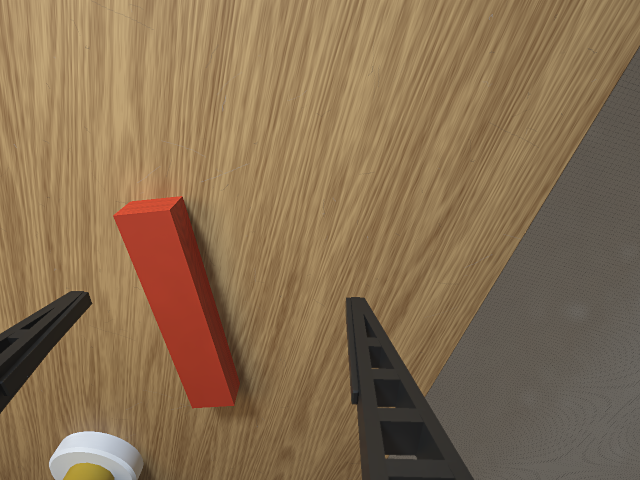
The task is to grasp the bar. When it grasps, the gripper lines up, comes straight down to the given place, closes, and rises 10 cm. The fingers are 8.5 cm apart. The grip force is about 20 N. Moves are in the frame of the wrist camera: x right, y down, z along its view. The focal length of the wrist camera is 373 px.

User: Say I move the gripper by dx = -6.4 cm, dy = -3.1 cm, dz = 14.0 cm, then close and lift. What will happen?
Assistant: It's held firmly, and lifts cleanly.

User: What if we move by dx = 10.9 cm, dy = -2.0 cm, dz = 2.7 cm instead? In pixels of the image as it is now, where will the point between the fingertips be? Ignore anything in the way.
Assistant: (505, 240)

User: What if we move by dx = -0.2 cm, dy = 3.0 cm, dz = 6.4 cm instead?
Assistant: (249, 340)

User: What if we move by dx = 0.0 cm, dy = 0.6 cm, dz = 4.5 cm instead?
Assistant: (245, 296)

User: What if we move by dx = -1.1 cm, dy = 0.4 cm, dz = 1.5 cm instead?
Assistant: (200, 305)
